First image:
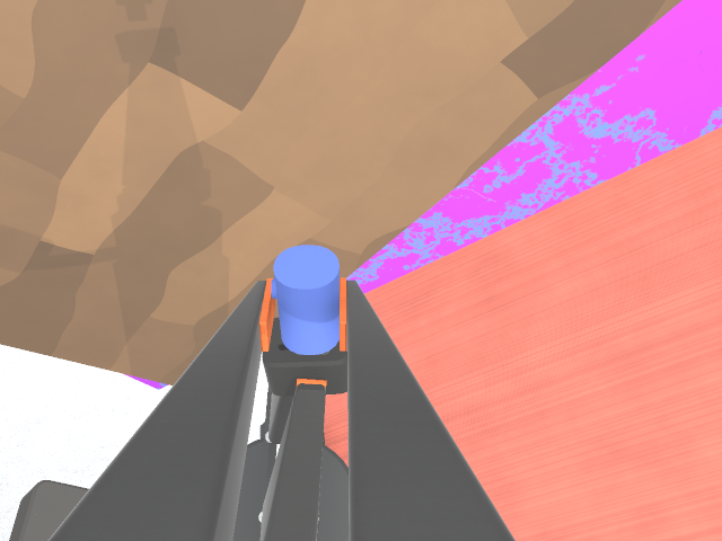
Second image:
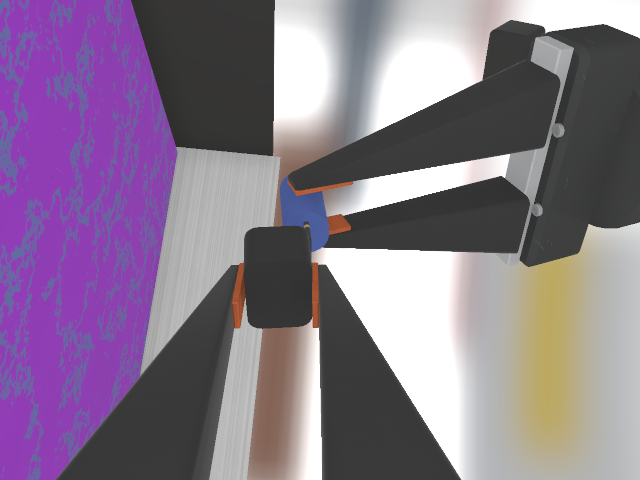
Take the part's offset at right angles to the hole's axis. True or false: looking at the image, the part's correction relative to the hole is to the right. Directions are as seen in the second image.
False
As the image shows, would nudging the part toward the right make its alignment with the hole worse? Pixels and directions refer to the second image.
Yes
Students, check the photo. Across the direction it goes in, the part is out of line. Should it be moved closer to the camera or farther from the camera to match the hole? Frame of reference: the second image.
Closer
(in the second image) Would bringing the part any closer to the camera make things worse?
No
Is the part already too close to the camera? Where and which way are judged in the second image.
No
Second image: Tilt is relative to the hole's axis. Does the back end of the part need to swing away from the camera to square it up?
No
